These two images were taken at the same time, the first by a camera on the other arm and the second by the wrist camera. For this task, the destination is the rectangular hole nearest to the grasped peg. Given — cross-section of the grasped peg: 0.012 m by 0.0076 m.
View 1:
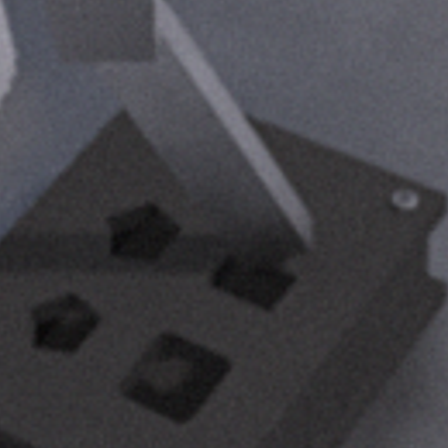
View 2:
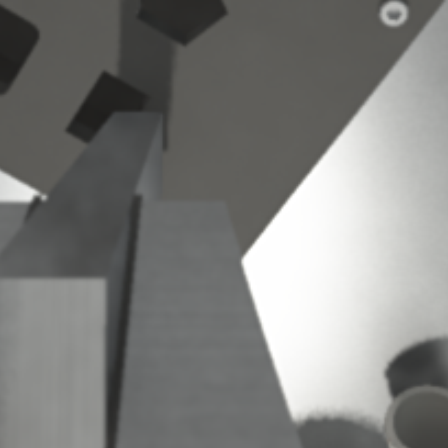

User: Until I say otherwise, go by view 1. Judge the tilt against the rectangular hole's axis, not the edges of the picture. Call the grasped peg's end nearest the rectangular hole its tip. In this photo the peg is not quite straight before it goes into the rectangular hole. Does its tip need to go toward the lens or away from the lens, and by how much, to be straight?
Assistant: Away from the lens, 6°
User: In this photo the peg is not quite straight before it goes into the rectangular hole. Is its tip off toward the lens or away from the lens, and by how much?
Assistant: Toward the lens, 6°
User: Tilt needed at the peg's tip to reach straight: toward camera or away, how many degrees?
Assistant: Away, 6°
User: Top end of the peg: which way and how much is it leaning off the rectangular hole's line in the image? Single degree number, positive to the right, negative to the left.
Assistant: -21°
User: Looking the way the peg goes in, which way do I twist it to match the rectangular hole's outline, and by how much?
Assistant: Clockwise, 32°
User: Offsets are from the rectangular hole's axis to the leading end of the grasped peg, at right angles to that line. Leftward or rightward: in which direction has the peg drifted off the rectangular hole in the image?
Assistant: Rightward
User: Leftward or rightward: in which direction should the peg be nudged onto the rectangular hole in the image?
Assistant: Leftward
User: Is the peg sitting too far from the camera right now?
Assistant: Yes
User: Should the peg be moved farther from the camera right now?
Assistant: No
